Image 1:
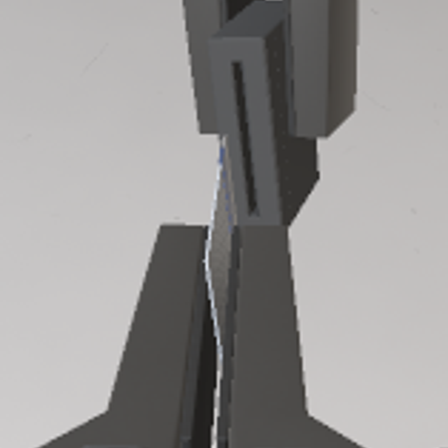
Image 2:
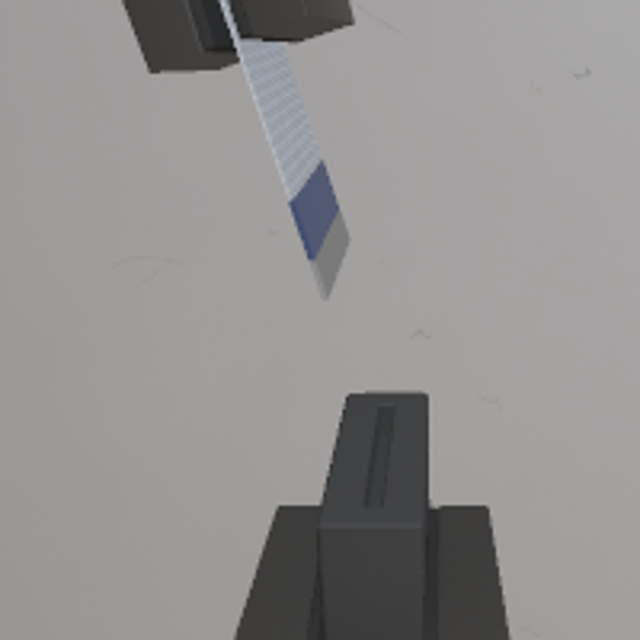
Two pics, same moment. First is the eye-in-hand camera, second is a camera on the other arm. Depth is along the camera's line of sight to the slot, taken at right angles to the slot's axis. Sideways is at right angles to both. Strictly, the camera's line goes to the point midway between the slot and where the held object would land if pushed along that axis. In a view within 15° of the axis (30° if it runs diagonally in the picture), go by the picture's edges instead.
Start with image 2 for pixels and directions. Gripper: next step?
Swing the held flat cable's rear end 17 degrees right, pivoting on its leading end. Move the held flat cable 3.8 mm right and 4.7 mm to the near side. Then guide it straight in.
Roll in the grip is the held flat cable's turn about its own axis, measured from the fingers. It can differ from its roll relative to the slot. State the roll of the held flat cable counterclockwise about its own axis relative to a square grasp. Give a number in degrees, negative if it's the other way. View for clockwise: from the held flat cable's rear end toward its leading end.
6
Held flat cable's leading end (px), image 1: (234, 217)
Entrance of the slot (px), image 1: (245, 142)
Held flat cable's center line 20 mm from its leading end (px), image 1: (227, 284)
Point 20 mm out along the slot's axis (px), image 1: (203, 193)
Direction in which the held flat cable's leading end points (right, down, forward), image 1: [-0.04, -0.50, 0.87]
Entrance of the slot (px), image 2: (379, 449)
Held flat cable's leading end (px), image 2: (338, 267)
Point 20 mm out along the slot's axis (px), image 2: (375, 266)
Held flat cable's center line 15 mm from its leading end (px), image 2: (292, 133)
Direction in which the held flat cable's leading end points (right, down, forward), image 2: [0.29, 0.85, 0.44]
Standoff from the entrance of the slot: 18.9 mm
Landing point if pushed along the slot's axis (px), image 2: (343, 433)
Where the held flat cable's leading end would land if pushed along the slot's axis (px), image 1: (271, 166)
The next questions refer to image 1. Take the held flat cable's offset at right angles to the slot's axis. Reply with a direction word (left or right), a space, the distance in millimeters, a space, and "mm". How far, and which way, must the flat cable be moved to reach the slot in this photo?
left 6.0 mm
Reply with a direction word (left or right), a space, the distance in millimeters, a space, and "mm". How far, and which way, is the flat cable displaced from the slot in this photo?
right 6.0 mm
